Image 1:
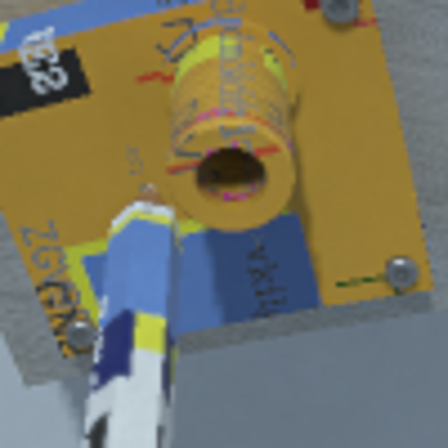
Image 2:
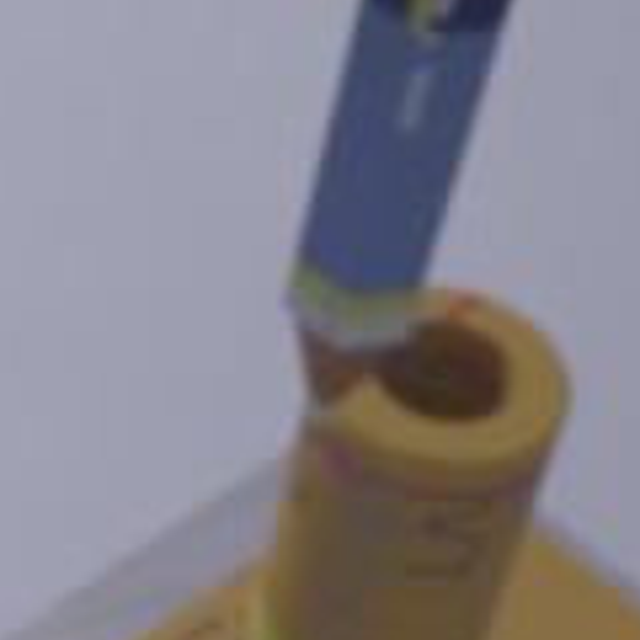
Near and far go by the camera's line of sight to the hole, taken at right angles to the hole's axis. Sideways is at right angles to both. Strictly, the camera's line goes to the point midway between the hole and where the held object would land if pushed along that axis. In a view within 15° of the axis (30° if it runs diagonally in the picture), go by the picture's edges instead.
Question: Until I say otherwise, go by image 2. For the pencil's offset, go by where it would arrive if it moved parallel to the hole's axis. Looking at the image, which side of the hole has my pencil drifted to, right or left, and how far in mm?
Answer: Left, 8 mm

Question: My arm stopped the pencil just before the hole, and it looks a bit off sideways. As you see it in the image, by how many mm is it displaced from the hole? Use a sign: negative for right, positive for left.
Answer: +8 mm

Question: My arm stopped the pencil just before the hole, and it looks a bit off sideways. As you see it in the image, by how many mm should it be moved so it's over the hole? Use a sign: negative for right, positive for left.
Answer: -8 mm

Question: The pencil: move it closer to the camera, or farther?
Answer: Farther

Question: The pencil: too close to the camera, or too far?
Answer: Too close

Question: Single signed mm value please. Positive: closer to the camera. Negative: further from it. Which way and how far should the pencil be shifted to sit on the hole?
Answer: -9
